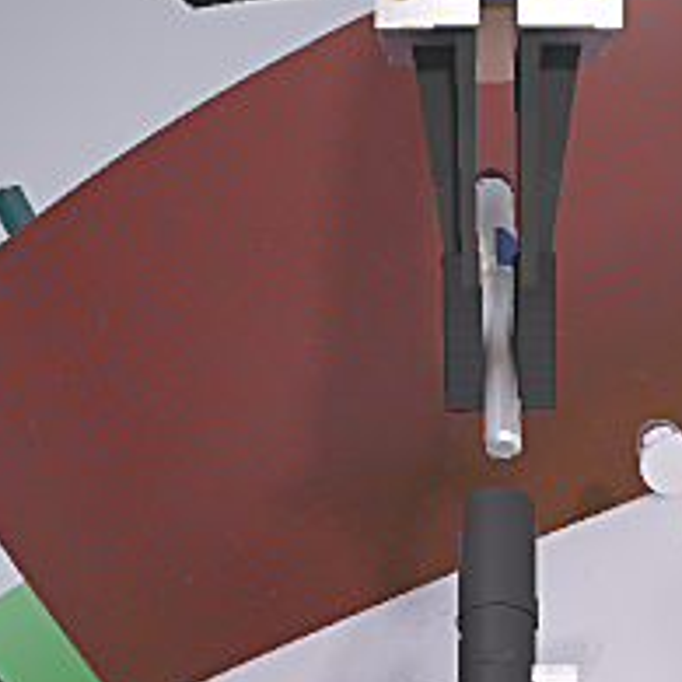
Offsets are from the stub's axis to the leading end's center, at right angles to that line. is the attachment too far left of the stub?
yes
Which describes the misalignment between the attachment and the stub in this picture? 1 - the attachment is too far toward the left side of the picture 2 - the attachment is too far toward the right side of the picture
1
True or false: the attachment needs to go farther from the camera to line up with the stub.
True
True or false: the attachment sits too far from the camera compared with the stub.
False
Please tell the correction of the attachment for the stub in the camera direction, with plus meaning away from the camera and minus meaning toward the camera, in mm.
+4.3 mm
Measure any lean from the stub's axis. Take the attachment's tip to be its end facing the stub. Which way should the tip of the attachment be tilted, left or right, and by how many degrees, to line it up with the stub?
Left, 2.6 degrees
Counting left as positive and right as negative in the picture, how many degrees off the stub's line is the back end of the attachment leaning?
2.6°
